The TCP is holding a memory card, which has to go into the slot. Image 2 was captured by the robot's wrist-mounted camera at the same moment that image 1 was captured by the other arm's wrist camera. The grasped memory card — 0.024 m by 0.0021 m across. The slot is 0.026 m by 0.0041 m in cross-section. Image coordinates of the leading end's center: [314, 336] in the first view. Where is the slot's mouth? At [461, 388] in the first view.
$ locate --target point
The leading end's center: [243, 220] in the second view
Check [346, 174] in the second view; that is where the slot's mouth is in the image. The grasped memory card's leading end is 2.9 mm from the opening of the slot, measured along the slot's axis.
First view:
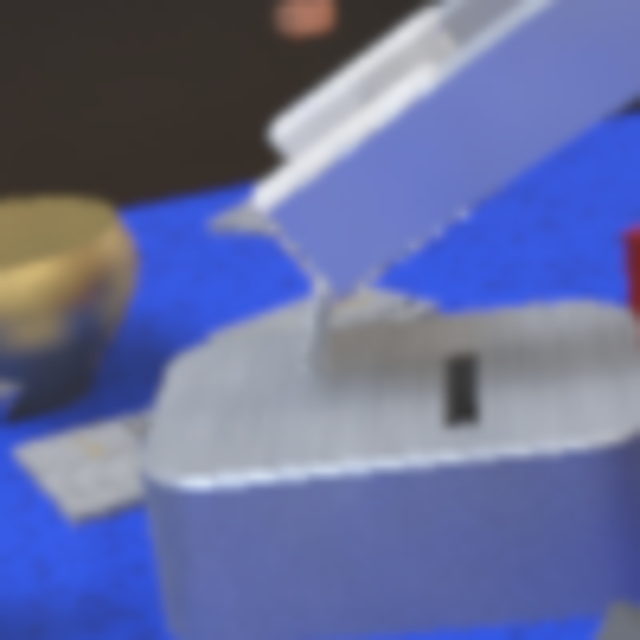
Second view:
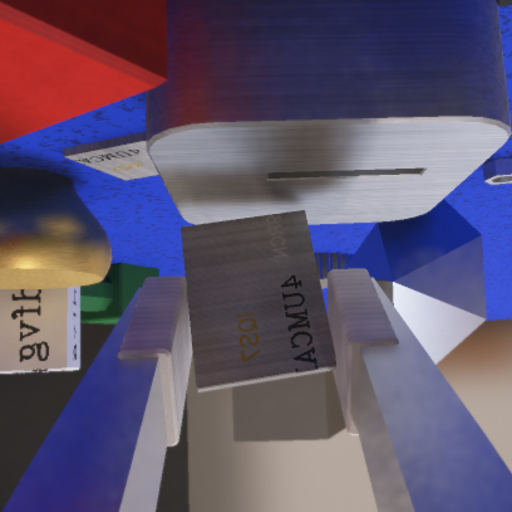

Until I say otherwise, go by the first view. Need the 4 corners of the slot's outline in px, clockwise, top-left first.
[445, 355], [476, 352], [478, 424], [444, 427]
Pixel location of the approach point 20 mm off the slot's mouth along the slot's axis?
[443, 237]
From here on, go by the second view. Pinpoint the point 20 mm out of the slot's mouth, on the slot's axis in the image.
[353, 294]
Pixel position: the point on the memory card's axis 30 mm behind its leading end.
[266, 368]
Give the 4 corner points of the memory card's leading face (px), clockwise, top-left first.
[180, 226], [304, 209], [304, 215], [181, 231]
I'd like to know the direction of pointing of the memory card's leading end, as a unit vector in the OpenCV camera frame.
[-0.18, -0.86, 0.48]
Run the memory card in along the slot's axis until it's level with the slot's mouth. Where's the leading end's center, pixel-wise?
[243, 205]
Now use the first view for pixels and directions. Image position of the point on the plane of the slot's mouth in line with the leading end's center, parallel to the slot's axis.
[317, 357]
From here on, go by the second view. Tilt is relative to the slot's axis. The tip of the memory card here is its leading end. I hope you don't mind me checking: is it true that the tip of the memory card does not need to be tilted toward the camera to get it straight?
No
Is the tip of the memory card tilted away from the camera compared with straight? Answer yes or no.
yes
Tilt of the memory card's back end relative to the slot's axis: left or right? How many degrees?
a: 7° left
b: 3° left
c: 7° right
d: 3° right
c
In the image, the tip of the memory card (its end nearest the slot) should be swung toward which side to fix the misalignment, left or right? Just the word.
right
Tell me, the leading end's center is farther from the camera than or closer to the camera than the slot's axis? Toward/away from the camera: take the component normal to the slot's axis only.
farther
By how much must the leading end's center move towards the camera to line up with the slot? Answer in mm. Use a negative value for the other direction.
18.3
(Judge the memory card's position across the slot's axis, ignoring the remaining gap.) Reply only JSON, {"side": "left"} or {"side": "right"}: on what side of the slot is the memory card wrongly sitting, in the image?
{"side": "left"}
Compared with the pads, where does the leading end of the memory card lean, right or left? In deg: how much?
left, 6°
